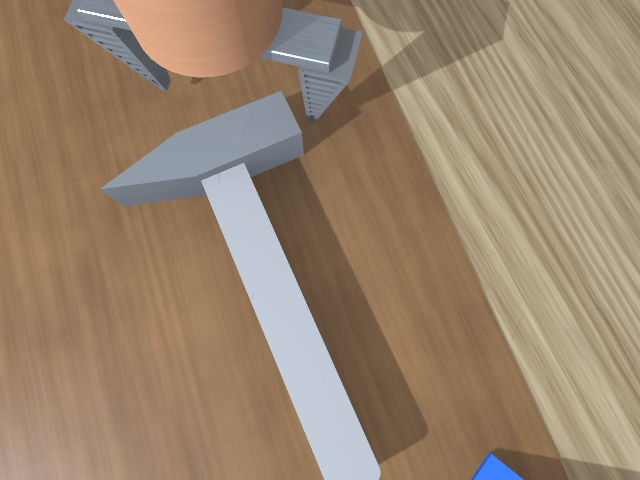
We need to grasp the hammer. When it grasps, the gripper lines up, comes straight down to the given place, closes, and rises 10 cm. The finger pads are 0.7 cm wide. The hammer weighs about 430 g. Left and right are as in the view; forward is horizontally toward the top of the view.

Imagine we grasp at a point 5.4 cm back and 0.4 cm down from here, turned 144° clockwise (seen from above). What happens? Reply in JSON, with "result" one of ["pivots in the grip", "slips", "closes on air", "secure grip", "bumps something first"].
{"result": "secure grip"}
